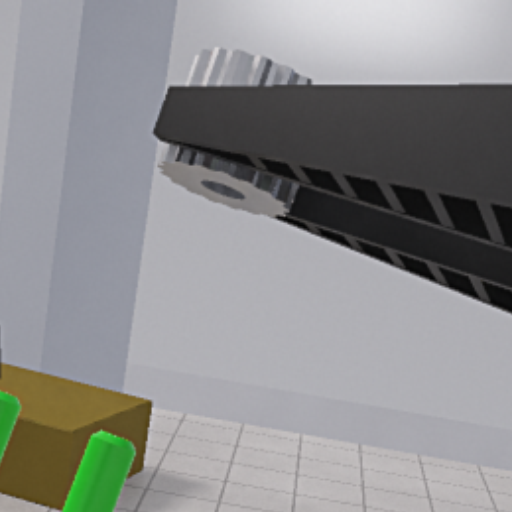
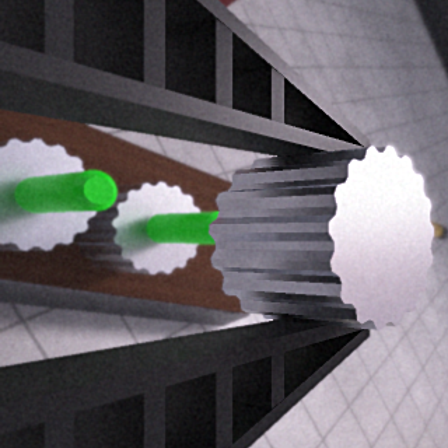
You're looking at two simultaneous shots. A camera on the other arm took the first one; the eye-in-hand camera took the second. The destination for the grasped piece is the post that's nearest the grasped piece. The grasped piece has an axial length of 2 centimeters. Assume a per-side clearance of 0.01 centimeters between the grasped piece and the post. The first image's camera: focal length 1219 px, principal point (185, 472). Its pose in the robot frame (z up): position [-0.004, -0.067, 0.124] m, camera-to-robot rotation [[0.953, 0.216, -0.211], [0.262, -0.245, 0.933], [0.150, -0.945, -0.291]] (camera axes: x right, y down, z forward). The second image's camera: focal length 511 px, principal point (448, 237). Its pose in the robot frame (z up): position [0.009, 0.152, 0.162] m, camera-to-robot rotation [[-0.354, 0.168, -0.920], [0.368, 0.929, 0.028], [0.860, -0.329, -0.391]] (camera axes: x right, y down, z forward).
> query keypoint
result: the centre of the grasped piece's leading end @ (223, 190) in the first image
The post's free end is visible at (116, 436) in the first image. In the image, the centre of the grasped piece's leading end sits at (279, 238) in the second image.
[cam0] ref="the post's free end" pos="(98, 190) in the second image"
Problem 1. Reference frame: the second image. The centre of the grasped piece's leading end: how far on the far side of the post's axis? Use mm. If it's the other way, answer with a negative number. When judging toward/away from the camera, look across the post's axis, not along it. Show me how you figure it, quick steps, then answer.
The second image: leading end at (279, 238), post at (98, 190)
The first image: leading end at (223, 190), post at (116, 436)
Let g be the gap along the axis, d the offset away from the second image's camera, and s the offset downward in the second image
s ≈ 9.1 mm
In the second image it looks 21.5 mm out along the axis: 0.45 g + 0.89 d - 0.08 s = 21.5
In the first image it looks 46.8 mm out along the axis: 1.0 g = 46.8
Solving: g = 46.8 mm, d = 1.3 mm
So: 1.3
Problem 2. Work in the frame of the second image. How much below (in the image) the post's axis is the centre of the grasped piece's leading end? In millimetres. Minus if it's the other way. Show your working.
Leading end at (279, 238), post at (98, 190)
Gap along the axis ≈ 46.7 mm
Pushed straight on, it lands at (110, 236)
Its miss has a component of 46.9 px toward the bottom of the picture
Scale that way ≈ 5.14 px/mm
Offset = 46.9 / 5.14 = 9.1 mm
So: 9.1
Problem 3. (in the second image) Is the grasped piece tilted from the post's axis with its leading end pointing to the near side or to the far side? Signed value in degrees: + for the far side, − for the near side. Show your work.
Leading end at (279, 238)
20 mm back along its center line: (388, 238)
If it were straight, that would be at (385, 238)
The difference has a component of 2.8 px to the far side
At about 4.49 px/mm, that's 2.8 / 4.49 = 0.6 mm
Its tail end leans asin(0.6 / 20) = 2° that way, so its leading end points to the near side
So: -2
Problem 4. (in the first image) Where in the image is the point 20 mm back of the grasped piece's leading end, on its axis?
(261, 81)
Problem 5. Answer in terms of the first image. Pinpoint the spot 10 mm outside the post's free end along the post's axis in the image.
(138, 380)
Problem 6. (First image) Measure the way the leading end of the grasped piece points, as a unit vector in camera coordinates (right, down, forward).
[-0.33, 0.94, 0.01]
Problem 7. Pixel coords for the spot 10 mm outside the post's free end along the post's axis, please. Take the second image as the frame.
(128, 188)
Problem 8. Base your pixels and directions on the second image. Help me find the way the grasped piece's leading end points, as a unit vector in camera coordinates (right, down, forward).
[-0.89, 0.00, 0.46]
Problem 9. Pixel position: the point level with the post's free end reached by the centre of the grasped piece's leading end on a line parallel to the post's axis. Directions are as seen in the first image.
(127, 440)
